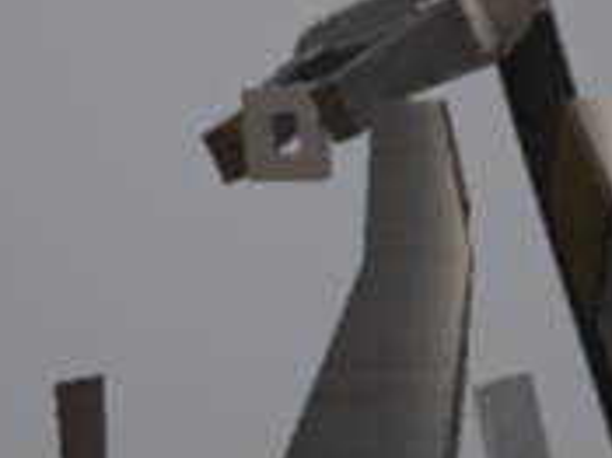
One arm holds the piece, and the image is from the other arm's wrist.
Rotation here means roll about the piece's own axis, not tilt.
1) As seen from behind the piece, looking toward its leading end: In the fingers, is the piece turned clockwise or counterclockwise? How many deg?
counterclockwise, 15 deg

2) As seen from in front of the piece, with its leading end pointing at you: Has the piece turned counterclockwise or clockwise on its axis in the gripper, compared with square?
clockwise

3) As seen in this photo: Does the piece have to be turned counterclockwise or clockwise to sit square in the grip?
counterclockwise
